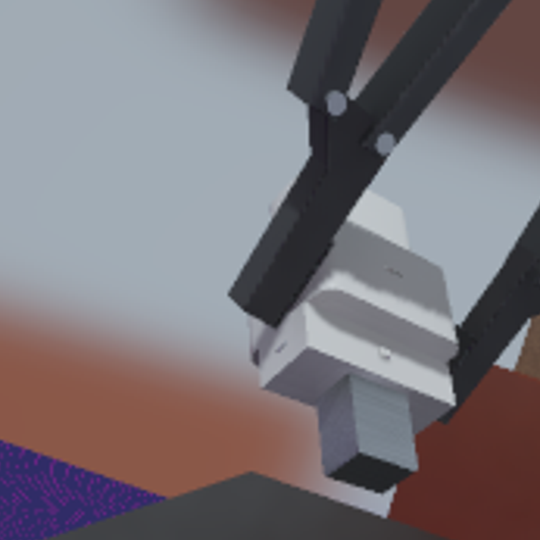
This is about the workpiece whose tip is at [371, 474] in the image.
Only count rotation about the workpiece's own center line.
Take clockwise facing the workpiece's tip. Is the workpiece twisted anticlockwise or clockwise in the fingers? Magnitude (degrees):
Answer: 9° anticlockwise
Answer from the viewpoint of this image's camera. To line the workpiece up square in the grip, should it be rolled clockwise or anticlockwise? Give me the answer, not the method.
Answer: Clockwise
